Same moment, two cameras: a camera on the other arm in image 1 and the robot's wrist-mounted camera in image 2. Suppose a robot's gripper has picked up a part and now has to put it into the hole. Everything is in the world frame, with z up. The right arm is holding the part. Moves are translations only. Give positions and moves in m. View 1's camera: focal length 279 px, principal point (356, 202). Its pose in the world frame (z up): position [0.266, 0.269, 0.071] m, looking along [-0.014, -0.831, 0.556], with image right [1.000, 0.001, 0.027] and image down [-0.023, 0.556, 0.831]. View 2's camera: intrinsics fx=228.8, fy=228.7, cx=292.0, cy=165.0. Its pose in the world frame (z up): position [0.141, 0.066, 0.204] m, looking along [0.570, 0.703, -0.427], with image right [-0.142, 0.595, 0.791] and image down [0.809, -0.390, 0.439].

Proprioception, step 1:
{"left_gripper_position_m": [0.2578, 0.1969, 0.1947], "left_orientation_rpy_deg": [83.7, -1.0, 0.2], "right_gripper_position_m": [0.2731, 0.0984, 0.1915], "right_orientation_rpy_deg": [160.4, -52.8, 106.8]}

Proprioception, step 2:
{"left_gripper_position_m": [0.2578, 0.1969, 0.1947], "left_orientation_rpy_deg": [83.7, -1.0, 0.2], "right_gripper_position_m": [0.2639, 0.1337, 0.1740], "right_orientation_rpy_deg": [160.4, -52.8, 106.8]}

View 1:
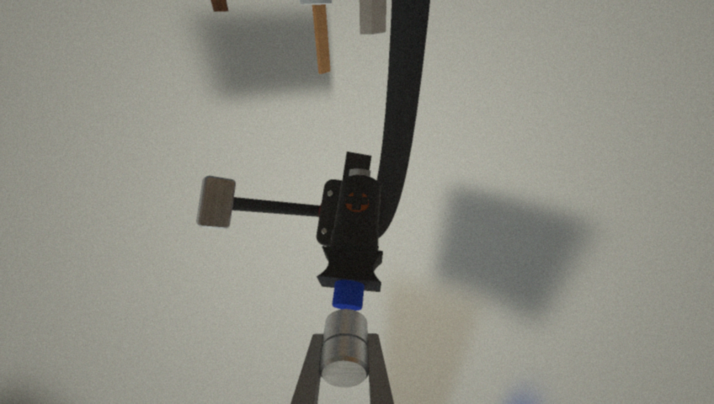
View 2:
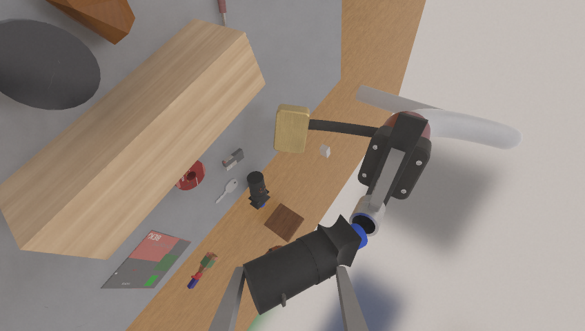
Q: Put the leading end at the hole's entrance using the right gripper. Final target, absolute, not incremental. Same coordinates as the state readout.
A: [0.2639, 0.1436, 0.1729]
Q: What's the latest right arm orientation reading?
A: [160.4, -52.8, 106.8]
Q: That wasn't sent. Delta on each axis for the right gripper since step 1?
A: [-0.0092, 0.0353, -0.0175]
